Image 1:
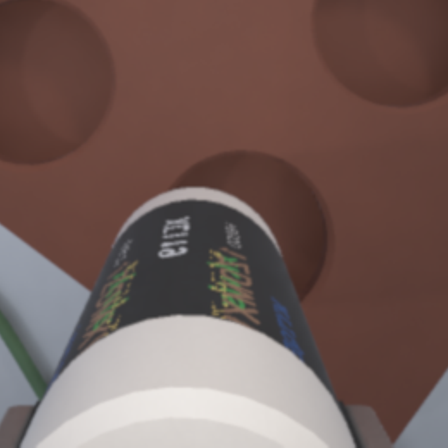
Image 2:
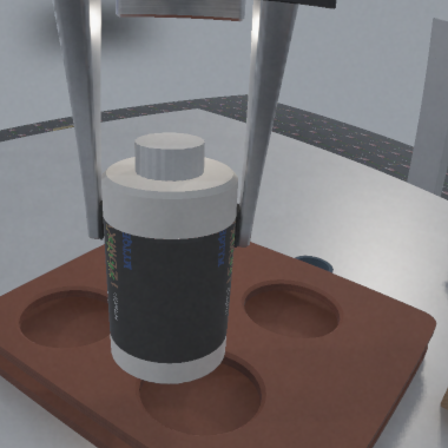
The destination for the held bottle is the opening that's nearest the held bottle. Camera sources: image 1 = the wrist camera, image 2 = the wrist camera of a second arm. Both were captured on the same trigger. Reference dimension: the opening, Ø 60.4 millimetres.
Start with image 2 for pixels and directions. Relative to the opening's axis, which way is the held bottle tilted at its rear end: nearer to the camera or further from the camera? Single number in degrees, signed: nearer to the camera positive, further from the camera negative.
-1
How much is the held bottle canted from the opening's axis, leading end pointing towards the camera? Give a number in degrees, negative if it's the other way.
1
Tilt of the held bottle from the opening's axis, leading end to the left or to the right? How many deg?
Right, 1 deg
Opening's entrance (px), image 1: (243, 241)
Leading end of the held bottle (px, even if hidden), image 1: (195, 273)
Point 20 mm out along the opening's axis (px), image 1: (250, 270)
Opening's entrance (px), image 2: (201, 387)
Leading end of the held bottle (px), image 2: (168, 349)
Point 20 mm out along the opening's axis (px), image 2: (204, 355)
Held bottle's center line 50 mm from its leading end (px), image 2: (169, 252)
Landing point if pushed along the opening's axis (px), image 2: (166, 385)
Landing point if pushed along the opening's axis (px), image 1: (195, 241)
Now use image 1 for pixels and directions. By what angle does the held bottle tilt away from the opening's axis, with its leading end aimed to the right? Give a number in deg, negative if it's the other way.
1
